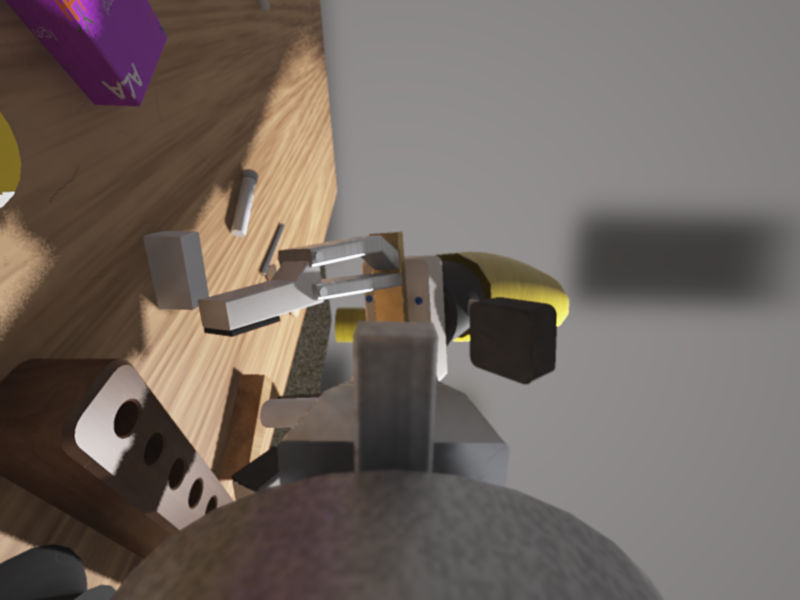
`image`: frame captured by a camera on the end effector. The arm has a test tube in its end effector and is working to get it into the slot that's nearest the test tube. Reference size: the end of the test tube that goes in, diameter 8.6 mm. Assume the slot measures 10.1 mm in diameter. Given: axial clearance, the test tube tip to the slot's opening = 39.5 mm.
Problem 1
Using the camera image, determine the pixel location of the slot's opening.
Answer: x=128, y=418
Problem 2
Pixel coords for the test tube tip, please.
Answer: x=266, y=413
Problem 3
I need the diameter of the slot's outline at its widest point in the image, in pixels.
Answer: 37 px
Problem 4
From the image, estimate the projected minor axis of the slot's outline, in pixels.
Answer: 23 px
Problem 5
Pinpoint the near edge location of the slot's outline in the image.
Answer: x=116, y=418
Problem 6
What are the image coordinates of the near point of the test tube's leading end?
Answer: x=260, y=413
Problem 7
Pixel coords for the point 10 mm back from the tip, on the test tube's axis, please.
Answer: x=297, y=412
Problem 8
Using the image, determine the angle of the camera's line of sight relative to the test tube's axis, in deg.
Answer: 64°
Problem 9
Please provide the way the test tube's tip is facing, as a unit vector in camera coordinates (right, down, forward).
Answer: [-0.99, 0.06, 0.09]
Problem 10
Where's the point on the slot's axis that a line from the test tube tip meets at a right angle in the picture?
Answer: x=262, y=417
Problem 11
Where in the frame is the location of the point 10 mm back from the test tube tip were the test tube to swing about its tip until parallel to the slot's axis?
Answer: x=298, y=413
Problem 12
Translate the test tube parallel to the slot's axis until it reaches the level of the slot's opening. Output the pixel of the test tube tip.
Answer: x=136, y=413
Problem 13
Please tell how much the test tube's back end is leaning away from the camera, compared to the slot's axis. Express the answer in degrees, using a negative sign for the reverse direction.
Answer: -9
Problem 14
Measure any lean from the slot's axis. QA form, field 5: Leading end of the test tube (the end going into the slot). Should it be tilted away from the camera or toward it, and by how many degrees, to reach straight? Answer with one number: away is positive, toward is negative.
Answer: -9°
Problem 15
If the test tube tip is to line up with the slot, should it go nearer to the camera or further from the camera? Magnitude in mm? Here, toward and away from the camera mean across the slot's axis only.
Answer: Nearer, 3 mm
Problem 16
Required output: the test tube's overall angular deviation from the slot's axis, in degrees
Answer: 9°
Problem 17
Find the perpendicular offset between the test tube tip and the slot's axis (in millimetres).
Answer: 3 mm
